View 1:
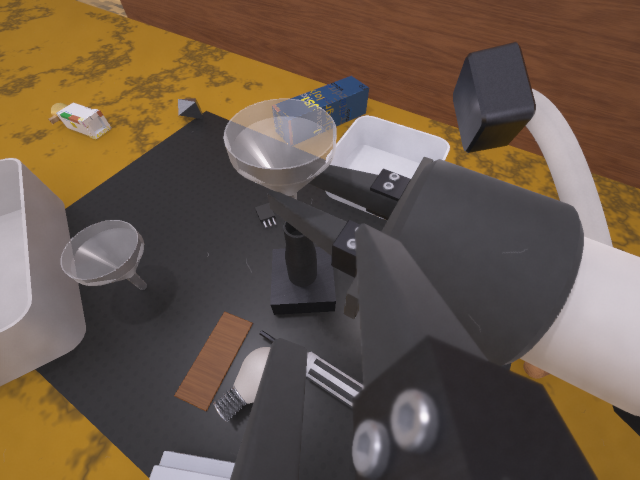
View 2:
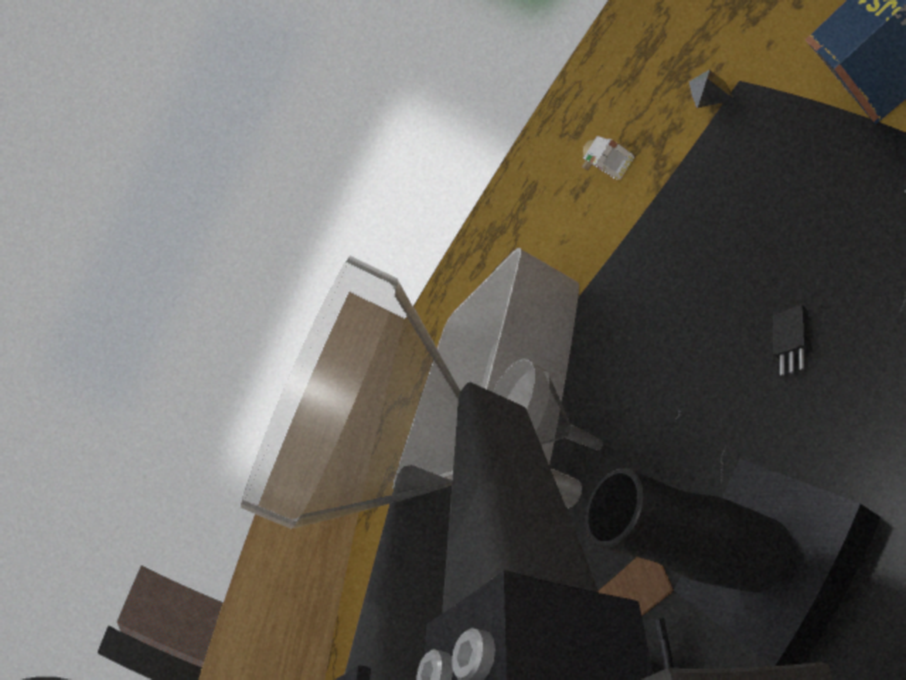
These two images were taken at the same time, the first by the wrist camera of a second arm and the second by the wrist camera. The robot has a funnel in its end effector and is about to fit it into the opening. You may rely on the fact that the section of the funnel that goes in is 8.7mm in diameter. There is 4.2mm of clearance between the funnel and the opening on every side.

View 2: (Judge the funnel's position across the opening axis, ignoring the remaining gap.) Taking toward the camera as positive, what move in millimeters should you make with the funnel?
3.0 mm
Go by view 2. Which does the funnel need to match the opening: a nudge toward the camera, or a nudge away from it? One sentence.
It needs a nudge toward the camera.
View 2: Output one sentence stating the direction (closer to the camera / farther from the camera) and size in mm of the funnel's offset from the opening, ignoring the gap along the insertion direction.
The funnel is 3.0 mm farther from the camera.
